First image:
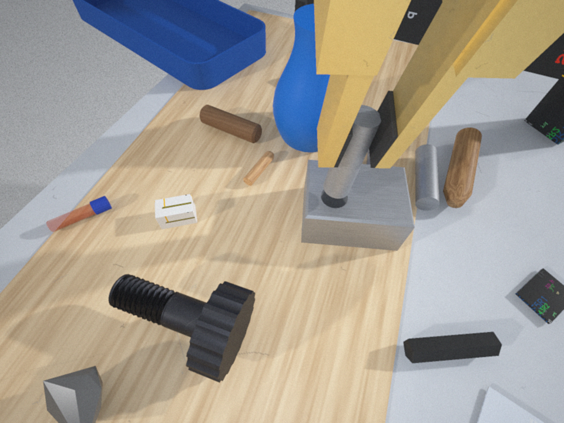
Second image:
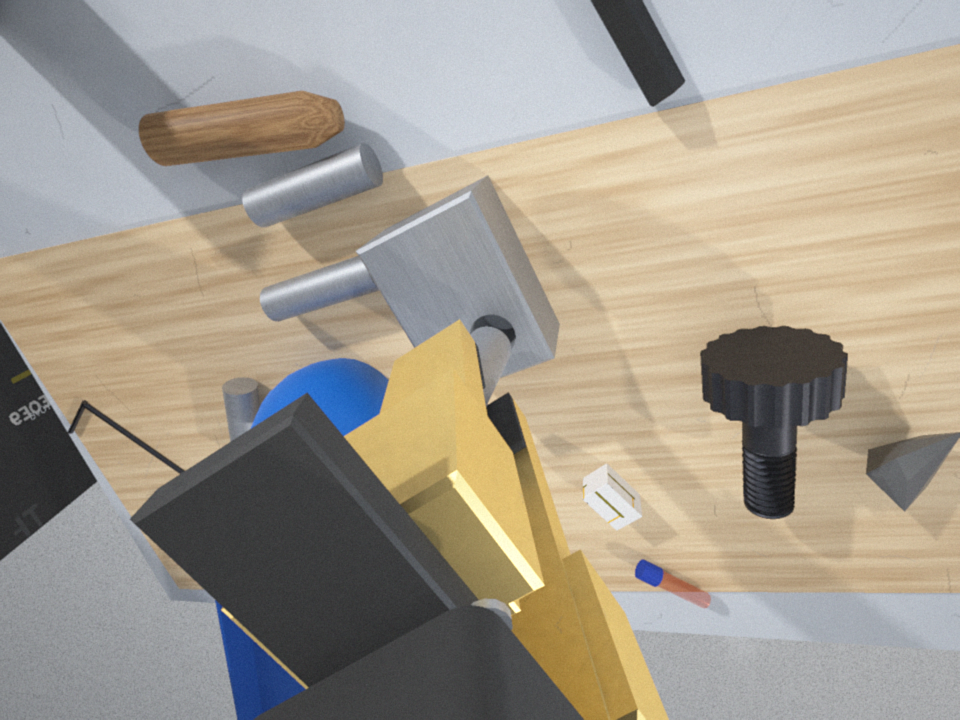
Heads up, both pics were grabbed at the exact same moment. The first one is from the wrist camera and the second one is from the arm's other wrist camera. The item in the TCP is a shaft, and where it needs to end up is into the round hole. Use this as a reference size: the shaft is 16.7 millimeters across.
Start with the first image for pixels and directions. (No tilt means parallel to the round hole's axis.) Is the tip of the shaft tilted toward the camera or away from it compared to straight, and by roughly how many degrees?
Toward the camera, 1.9°

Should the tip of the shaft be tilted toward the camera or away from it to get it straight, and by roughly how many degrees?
Away from the camera, 1.9°

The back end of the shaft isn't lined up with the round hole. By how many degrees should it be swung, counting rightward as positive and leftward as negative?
-3.9°

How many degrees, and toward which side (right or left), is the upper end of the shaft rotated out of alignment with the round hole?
3.9° to the right

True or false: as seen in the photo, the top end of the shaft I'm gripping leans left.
False
